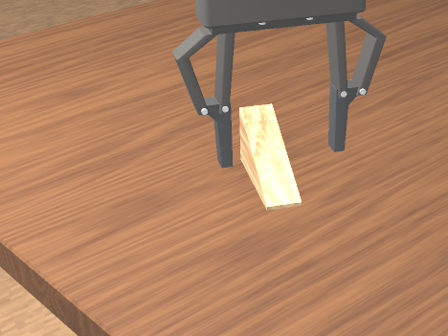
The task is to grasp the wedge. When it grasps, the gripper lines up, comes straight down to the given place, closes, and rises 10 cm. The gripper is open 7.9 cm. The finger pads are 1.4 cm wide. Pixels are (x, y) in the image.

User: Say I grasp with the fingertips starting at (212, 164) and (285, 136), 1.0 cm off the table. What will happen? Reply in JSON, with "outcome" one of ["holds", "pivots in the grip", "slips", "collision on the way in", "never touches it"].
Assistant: {"outcome": "holds"}
